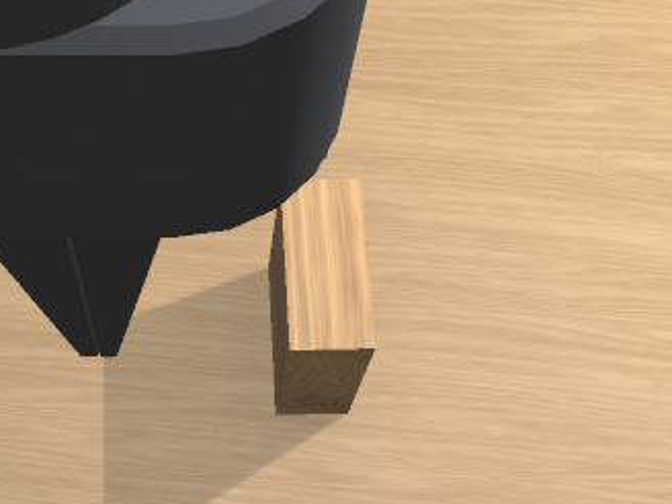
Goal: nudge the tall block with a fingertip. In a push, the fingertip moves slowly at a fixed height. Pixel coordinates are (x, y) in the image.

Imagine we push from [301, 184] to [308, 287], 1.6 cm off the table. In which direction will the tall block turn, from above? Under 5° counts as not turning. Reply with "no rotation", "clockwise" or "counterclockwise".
no rotation

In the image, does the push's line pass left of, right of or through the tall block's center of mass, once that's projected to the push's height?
Through it

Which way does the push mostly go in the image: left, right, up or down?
down
